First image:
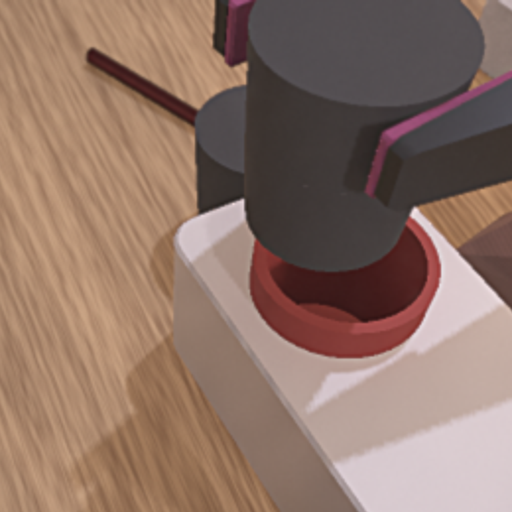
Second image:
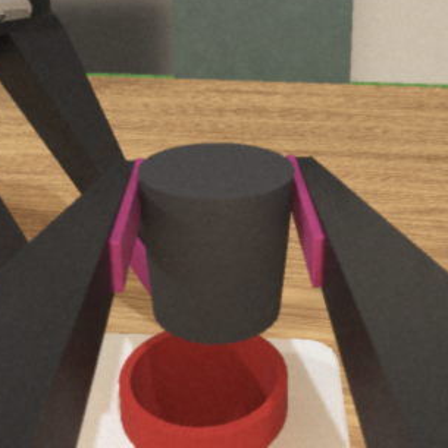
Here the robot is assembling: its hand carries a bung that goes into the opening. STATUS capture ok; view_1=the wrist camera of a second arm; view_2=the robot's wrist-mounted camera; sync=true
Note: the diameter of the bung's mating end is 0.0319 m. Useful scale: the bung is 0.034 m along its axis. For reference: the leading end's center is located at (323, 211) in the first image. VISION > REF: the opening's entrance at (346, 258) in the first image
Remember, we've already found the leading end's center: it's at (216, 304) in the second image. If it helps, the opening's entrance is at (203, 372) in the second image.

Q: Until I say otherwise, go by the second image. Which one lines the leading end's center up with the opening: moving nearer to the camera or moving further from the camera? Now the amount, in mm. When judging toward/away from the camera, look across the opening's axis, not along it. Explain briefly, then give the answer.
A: The second image: leading end at (216, 304), opening at (203, 372)
The first image: leading end at (323, 211), opening at (346, 258)
Let g be the gap along the axis, d the offset away from the second image's camera, and s the offset to the right in the second image
s ≈ 3.3 mm
In the second image it looks 14.2 mm out along the axis: 0.79 g + 0.61 d - 0.01 s = 14.2
In the first image it looks 6.8 mm out along the axis: 0.71 g - 0.57 d + 0.42 s = 6.8
Solving: g = 12.9 mm, d = 6.6 mm
Answer: nearer, 6.6 mm
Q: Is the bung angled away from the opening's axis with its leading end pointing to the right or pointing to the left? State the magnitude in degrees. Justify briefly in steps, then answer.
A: Leading end at (216, 304)
30 mm back along its center line: (216, 182)
If it were straight, that would be at (214, 182)
The difference has a component of 1.9 px to the right
At about 4.61 px/mm, that's 1.9 / 4.61 = 0.4 mm
Its tail end leans asin(0.4 / 30) = 1° that way, so its leading end points to the left
Answer: left, 1°
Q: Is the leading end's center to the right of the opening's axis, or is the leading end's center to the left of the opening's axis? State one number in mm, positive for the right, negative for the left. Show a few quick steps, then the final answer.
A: Leading end at (216, 304), opening at (203, 372)
Gap along the axis ≈ 12.9 mm
Pushed straight in, it lands at (217, 353)
Its miss has a component of 14.3 px to the right
Scale that way ≈ 4.37 px/mm
Offset = 14.3 / 4.37 = 3.3 mm
Answer: 3.3
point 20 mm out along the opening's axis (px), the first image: (371, 177)
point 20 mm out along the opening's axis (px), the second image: (201, 293)
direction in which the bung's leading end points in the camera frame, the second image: [-0.01, 0.97, 0.25]
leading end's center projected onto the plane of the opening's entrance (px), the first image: (311, 261)
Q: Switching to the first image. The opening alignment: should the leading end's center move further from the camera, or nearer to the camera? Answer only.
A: further
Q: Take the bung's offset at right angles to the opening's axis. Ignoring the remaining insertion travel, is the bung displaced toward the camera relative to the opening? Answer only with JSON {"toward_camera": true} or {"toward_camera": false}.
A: {"toward_camera": true}
